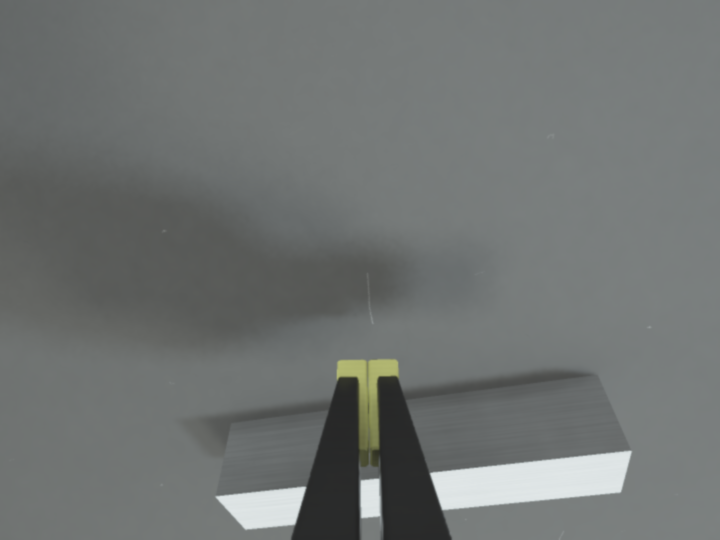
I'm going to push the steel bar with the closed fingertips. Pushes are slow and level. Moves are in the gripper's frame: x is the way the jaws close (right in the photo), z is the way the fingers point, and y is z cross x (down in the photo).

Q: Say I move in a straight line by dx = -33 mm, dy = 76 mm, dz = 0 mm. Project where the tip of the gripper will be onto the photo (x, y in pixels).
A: (287, 490)

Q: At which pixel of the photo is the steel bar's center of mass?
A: (413, 455)

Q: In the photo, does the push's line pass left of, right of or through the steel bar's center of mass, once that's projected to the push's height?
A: Left of it

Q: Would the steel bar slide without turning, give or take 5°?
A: No
